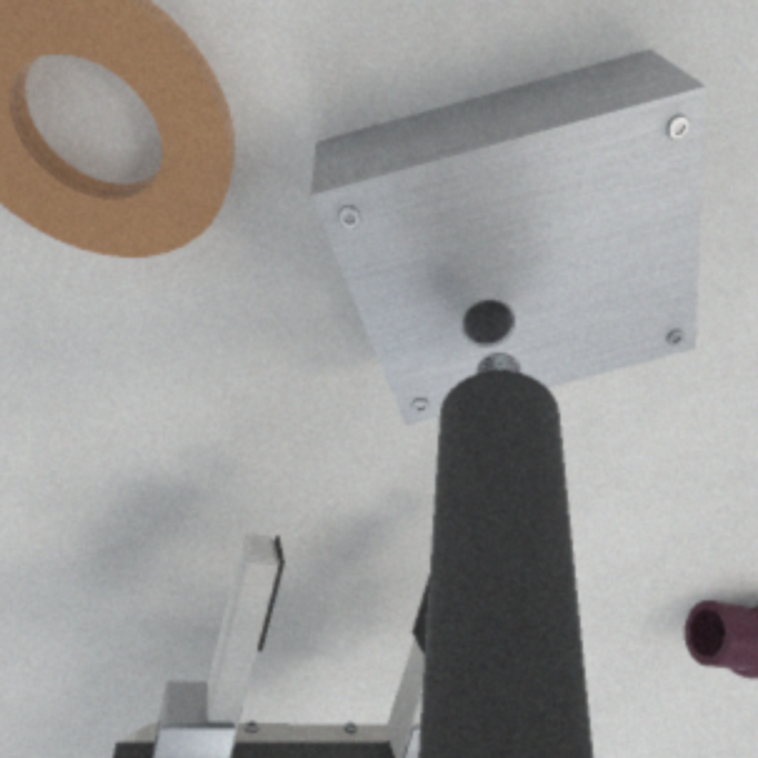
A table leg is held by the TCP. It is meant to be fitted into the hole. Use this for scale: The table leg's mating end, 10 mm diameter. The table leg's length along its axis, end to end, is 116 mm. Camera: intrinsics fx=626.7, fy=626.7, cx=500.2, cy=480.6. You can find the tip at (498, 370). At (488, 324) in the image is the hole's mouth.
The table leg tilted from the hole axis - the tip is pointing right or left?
right
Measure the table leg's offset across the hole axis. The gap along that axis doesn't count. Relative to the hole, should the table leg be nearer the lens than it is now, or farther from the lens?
Nearer
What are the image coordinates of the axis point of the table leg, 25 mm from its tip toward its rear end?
(500, 448)
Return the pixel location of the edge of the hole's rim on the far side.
(494, 344)
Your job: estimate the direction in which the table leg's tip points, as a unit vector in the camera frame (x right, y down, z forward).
[-0.01, -0.71, 0.70]
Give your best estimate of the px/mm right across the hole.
4.4
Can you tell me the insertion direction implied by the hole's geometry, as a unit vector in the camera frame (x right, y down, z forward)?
[-0.17, -0.70, 0.69]
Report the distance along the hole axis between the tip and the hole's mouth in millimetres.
13.9 mm
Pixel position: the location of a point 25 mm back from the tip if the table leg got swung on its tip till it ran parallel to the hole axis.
(521, 447)
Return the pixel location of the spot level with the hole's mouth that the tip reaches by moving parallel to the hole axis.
(488, 335)
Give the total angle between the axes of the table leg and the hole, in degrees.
9
